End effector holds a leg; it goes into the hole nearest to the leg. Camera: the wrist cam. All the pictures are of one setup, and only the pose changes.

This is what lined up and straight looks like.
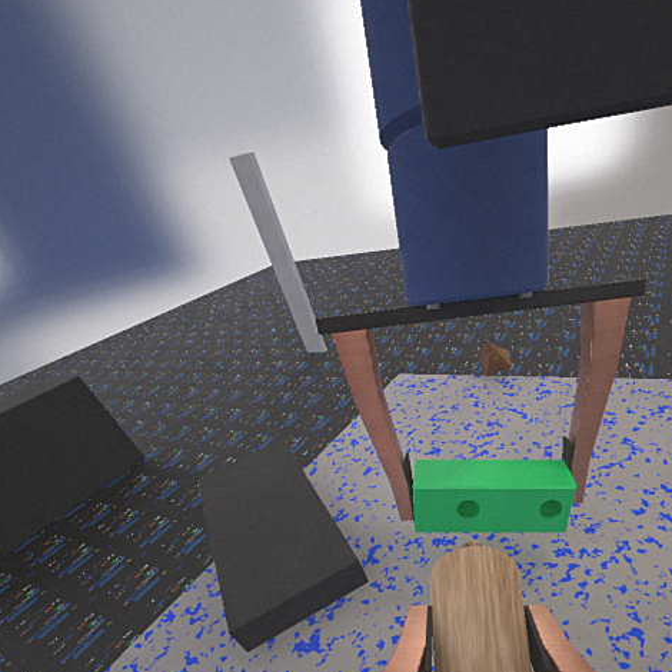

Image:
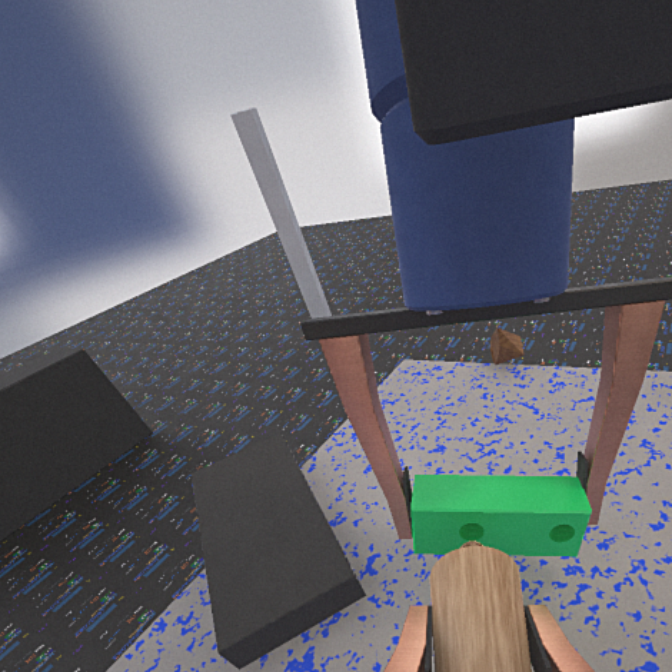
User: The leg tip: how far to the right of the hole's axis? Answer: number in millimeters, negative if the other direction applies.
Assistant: 0
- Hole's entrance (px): (471, 532)

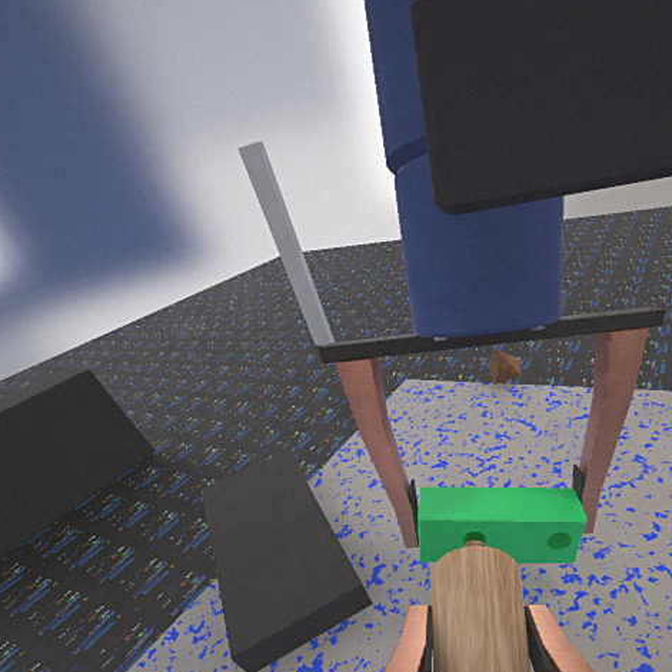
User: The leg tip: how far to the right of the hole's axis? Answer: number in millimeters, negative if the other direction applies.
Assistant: -1
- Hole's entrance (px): (474, 540)

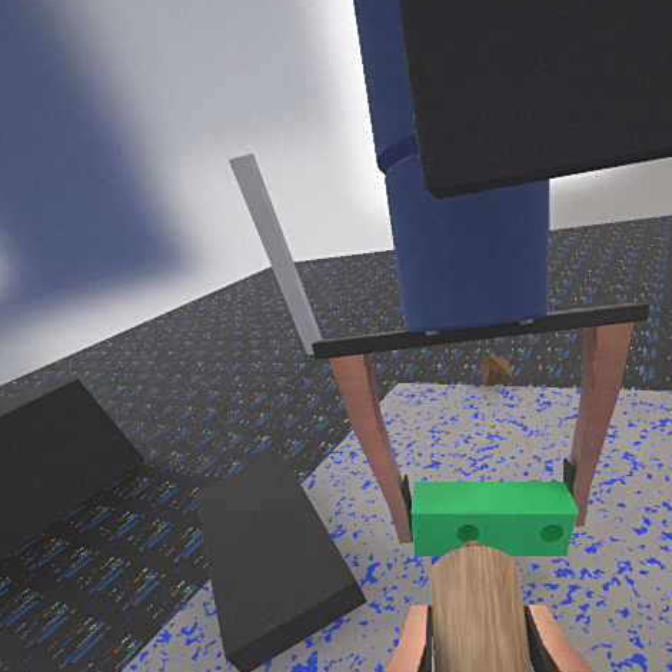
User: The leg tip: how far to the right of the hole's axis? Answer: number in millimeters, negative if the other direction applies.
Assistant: +1
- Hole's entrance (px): (467, 533)

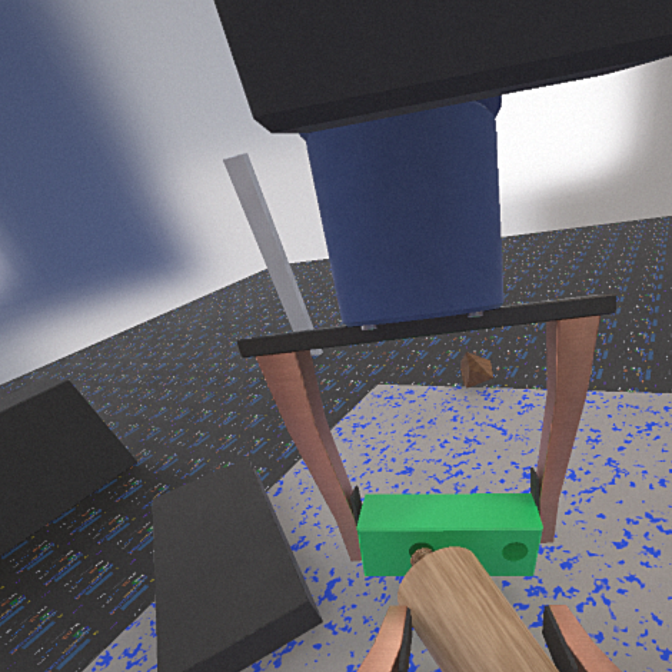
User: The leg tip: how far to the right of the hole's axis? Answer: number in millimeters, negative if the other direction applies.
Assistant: 0
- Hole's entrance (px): (421, 552)

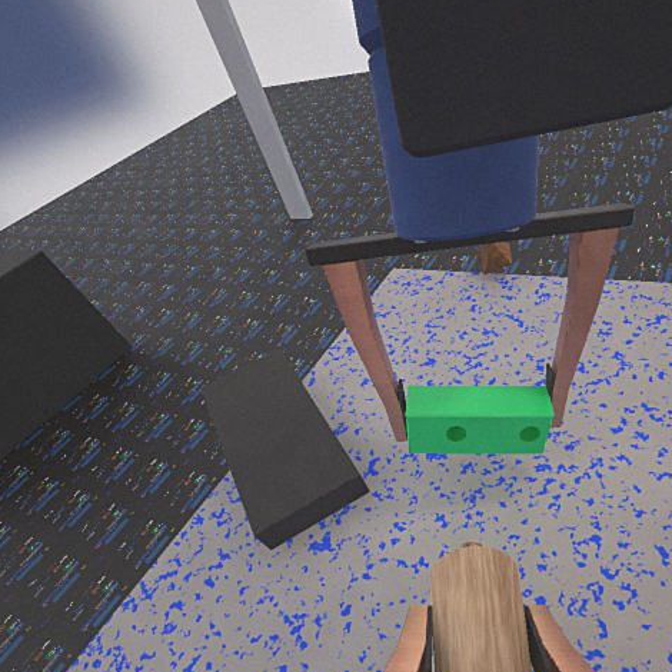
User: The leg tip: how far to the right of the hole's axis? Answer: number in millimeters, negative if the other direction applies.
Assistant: +5
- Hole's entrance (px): (456, 434)

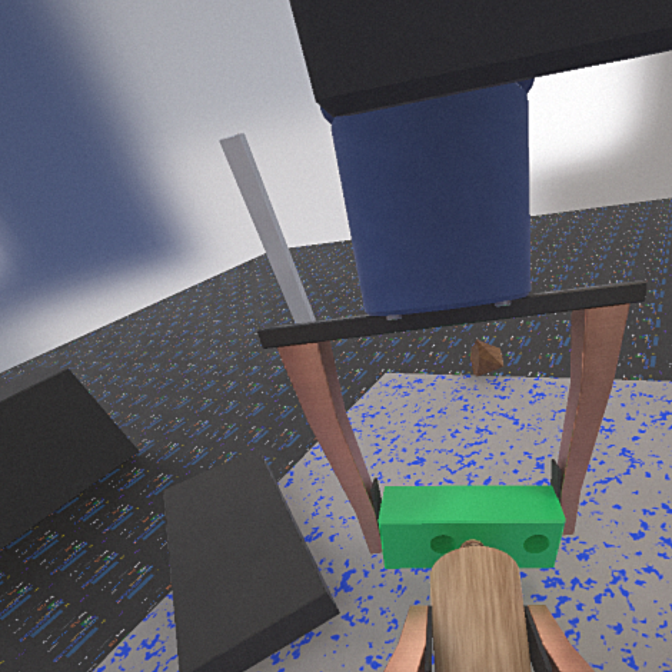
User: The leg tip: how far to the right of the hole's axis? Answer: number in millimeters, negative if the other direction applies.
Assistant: +12
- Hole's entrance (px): (443, 544)
